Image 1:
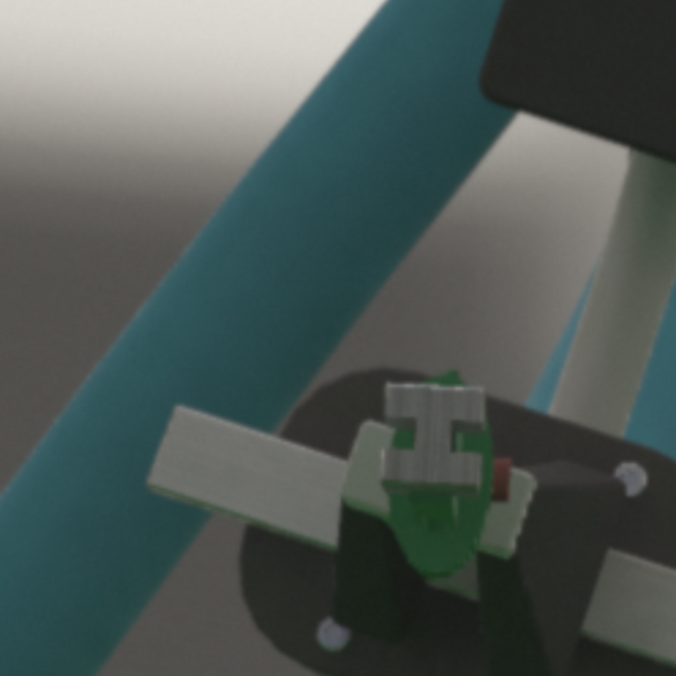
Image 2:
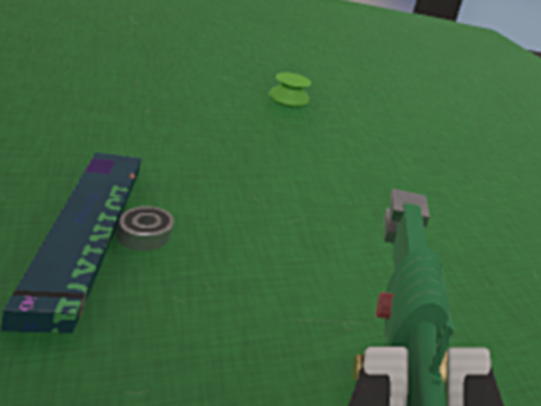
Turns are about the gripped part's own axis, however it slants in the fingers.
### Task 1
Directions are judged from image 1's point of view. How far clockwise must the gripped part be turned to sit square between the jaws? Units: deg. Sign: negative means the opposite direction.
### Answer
16

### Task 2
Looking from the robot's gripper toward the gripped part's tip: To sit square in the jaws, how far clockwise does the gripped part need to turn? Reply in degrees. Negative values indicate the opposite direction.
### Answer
-16

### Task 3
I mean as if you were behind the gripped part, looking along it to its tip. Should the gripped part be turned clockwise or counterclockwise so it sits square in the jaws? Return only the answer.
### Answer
counterclockwise

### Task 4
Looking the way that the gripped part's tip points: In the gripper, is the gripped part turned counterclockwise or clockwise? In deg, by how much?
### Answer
clockwise, 16°
